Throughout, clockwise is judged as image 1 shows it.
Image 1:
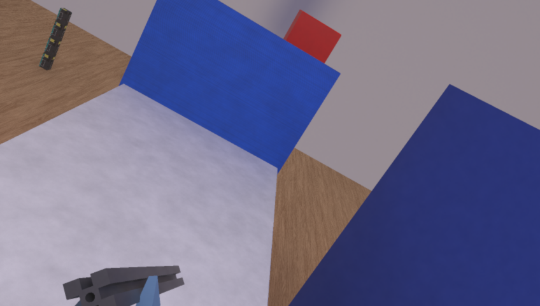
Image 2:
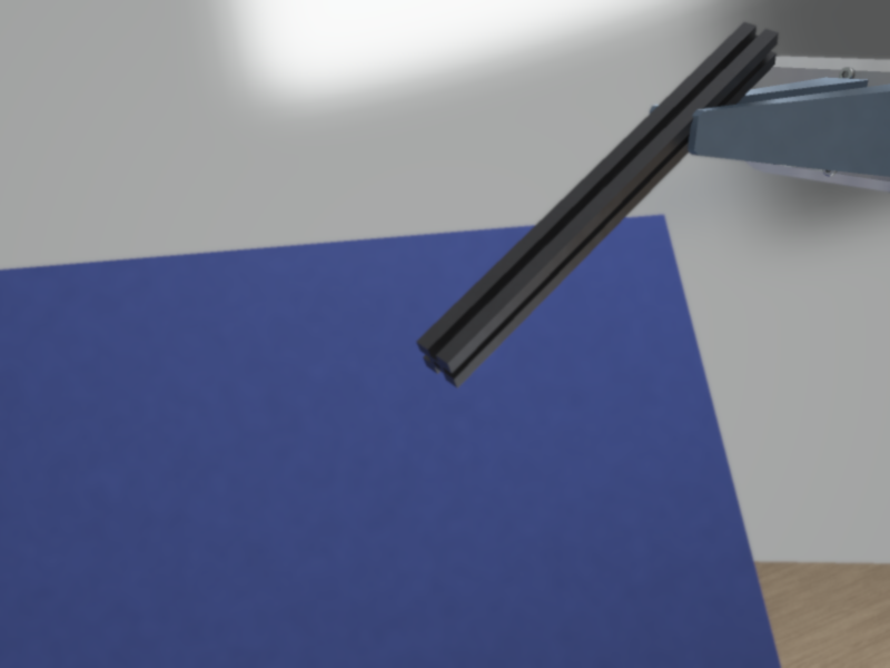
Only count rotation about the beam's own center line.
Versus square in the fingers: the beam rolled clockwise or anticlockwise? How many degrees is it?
Anticlockwise, 20°

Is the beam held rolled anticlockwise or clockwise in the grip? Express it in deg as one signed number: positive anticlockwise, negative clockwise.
20
